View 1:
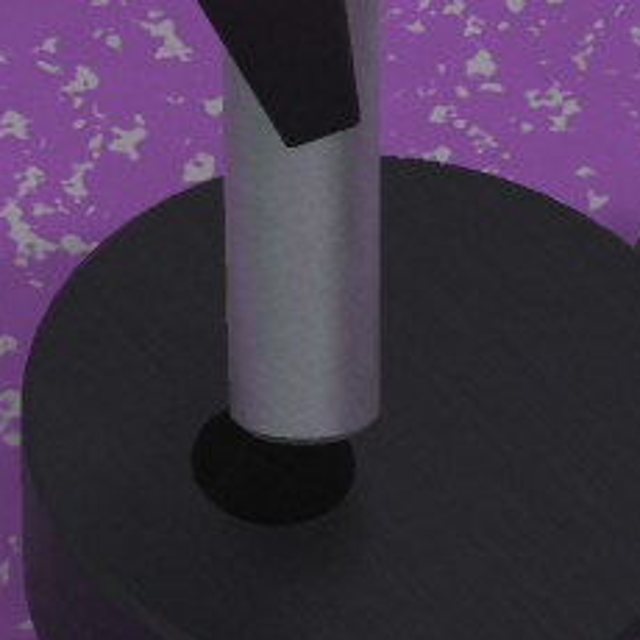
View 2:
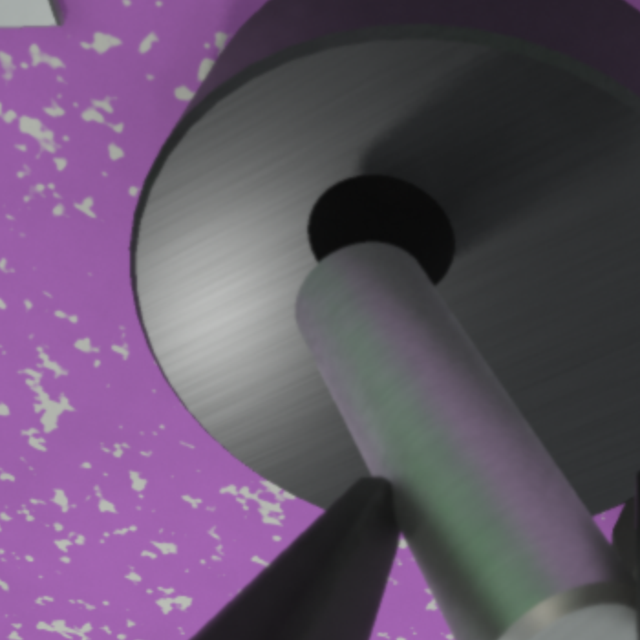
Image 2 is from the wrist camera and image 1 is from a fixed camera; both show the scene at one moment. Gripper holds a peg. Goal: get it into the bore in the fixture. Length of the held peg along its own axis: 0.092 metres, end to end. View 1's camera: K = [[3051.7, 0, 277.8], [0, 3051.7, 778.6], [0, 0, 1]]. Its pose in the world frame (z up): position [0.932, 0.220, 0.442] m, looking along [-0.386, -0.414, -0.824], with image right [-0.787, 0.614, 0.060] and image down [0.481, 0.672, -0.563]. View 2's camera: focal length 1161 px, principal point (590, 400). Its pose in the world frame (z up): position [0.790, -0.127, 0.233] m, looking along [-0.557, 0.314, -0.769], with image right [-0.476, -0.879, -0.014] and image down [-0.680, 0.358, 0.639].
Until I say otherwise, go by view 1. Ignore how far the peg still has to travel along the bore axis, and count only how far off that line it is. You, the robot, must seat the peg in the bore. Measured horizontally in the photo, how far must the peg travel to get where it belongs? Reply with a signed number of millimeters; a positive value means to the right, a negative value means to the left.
-4.6 mm
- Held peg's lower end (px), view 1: (304, 420)
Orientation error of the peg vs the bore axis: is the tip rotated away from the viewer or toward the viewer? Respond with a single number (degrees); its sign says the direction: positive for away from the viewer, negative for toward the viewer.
-26
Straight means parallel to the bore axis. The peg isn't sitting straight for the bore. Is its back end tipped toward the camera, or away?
Away
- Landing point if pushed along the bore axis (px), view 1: (299, 471)
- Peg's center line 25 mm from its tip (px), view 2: (404, 373)
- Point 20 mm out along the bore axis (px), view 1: (280, 383)
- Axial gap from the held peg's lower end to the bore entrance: 13.1 mm
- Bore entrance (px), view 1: (273, 461)
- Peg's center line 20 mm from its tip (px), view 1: (303, 306)
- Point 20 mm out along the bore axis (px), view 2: (364, 300)
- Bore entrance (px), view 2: (381, 240)
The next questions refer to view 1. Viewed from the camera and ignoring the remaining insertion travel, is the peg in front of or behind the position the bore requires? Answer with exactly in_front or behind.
in_front
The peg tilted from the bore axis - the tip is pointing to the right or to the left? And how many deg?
6° right
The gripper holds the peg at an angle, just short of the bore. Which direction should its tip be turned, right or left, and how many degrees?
Left, 6 degrees
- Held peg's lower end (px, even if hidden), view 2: (359, 296)
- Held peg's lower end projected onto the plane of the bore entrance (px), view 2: (370, 258)
